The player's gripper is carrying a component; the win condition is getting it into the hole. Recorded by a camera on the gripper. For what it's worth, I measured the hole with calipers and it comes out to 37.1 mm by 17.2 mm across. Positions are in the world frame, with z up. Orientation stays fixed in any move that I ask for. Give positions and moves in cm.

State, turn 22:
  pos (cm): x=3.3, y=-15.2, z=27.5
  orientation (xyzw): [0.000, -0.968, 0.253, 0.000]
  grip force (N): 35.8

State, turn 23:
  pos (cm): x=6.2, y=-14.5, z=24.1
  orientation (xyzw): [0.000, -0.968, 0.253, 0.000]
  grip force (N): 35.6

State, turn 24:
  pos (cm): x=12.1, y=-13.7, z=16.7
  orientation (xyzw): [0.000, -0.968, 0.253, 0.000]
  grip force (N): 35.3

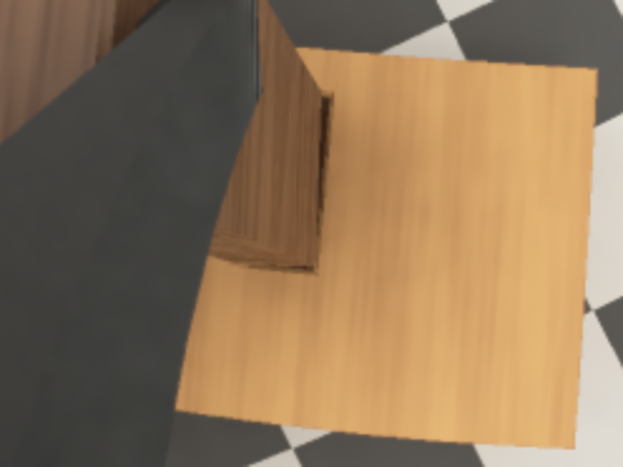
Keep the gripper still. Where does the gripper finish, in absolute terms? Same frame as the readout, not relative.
x=12.1, y=-13.7, z=16.7
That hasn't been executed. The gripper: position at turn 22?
x=3.3, y=-15.2, z=27.5
